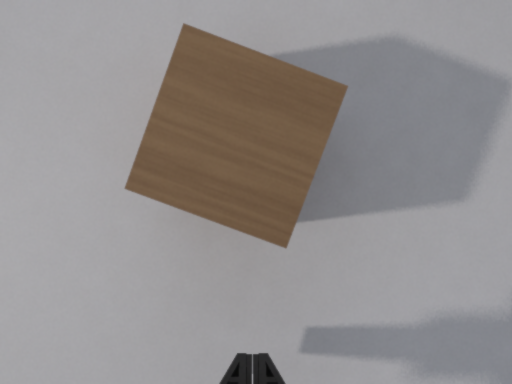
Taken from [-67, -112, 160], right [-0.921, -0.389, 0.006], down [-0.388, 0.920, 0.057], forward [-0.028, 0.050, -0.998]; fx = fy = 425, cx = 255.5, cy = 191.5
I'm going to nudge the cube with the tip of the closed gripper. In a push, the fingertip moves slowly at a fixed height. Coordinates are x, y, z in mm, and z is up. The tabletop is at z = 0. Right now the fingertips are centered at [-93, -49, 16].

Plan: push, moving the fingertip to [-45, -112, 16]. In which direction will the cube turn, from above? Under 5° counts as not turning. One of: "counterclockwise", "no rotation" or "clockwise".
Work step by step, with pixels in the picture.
The push goes from [252, 365] to [193, 142].
In the picture, it goes mostly up.
The center of mass is at [238, 142].
The push's line passes left of the center of mass.
Pushing up, left of the center of mass, turns it clockwise.
Answer: clockwise
